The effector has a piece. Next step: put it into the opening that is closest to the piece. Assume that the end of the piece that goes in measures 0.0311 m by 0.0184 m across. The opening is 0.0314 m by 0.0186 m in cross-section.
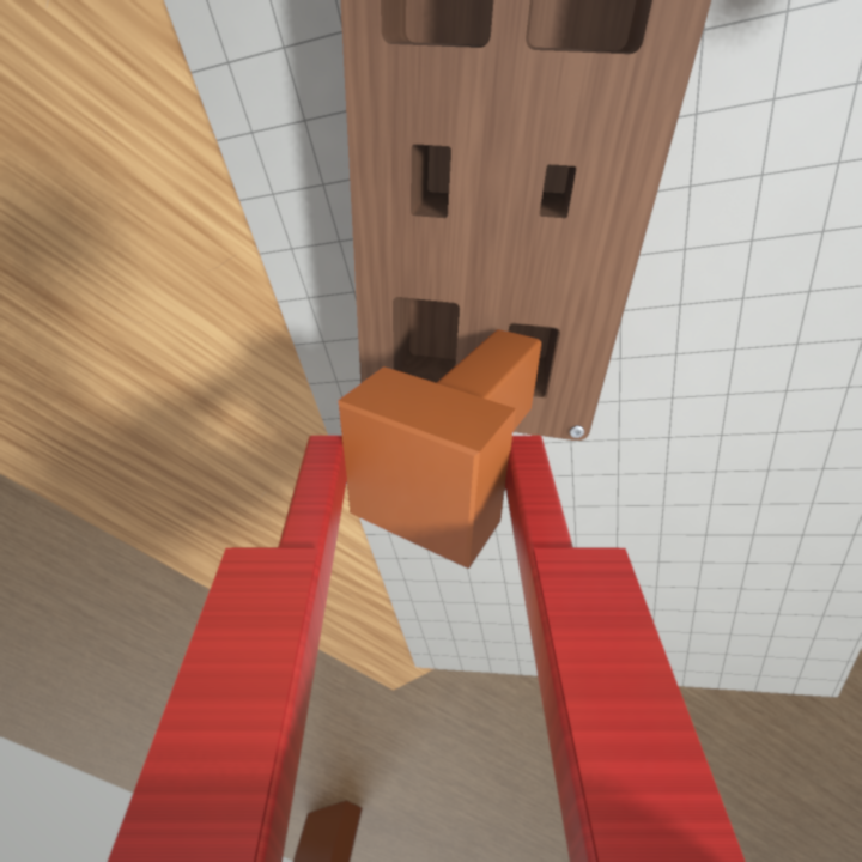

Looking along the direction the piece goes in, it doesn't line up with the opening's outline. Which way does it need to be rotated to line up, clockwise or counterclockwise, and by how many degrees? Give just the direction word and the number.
clockwise 2

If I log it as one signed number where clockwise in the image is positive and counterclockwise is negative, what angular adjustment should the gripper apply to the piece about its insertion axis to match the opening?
2°

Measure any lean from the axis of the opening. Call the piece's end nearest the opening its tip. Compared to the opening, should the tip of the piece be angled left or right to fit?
Left.

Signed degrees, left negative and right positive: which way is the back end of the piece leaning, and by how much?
-21°

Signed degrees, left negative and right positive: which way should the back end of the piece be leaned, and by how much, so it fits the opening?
+21°

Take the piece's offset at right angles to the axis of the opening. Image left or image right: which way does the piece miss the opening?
Image left

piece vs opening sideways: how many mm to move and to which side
5 mm, right

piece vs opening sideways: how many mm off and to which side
5 mm, left

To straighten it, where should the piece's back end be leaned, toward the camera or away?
It should be leaned away from the camera.
